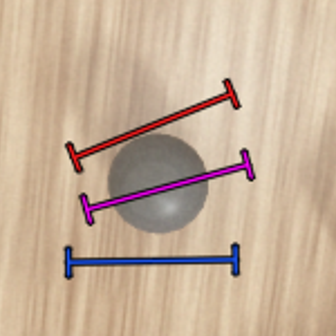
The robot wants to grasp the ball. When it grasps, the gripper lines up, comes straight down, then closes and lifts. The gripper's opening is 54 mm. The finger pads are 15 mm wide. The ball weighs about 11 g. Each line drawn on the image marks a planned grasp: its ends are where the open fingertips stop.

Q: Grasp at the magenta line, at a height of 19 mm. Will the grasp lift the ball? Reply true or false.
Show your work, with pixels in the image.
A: Open fingertips: (86, 209) and (247, 164)
Way in: clear.
The fingers overlap it by 14 mm from their tips.
Width at the pads: 31 mm
Once gripped, the pads press on it about 10° from head-on.
Weight: about 11 g
Center of mass: (158, 183), 2 mm horizontally from the middle of where it's gripped
The pads can hold that.
Answer: true
